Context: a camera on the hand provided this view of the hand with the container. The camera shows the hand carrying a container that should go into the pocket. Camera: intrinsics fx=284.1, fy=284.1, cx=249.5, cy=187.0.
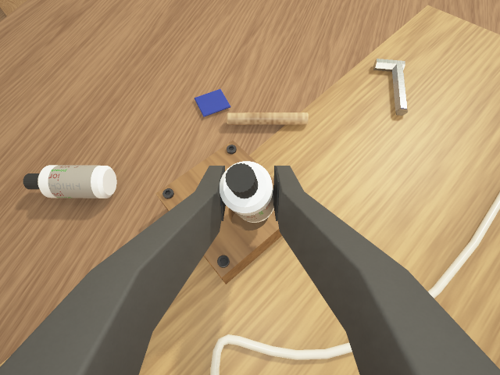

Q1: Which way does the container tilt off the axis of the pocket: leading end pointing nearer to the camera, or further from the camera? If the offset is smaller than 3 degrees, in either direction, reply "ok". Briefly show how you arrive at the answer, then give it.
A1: Leading end at (255, 203)
50 mm back along its center line: (241, 179)
If it were straight, that would be at (252, 144)
The difference has a component of 31.0 px nearer to the camera
At about 2.35 px/mm, that's 31.0 / 2.35 = 13.2 mm
Its top leans asin(13.2 / 50) = 15° that way, so its leading end points further from the camera
Answer: Further

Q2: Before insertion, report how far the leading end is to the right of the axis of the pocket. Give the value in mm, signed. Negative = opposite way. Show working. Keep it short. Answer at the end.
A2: Leading end at (255, 203), pocket at (248, 211)
Gap along the axis ≈ 10.5 mm
Pushed straight in, it lands at (255, 211)
Its miss has a component of 6.4 px to the right
Scale that way ≈ 1.82 px/mm
Offset = 6.4 / 1.82 = 3.5 mm
Answer: +3.5

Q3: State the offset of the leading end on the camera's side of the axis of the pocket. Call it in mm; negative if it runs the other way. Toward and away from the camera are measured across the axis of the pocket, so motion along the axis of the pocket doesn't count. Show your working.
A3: Leading end at (255, 203), pocket at (248, 211)
Gap along the axis ≈ 10.5 mm
Pushed straight in, it lands at (255, 211)
Its miss has a component of 0.4 px nearer to the camera
Scale that way ≈ 1.67 px/mm
Offset = 0.4 / 1.67 = 0.2 mm
Answer: +0.2

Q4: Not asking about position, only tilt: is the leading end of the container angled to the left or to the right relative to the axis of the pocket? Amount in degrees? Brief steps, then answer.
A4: Leading end at (255, 203)
50 mm back along its center line: (241, 179)
If it were straight, that would be at (252, 144)
The difference has a component of 13.7 px to the left
At about 2.82 px/mm, that's 13.7 / 2.82 = 4.9 mm
Its top leans asin(4.9 / 50) = 6° that way, so its leading end points to the right
Answer: 6 degrees right

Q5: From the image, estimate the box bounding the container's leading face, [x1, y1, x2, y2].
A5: [239, 187, 271, 219]

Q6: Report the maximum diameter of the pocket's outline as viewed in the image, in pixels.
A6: 41

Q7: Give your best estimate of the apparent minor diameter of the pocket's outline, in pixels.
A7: 37

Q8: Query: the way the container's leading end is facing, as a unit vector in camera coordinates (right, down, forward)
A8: [0.11, 0.22, 0.97]

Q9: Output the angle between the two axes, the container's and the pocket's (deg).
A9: 16
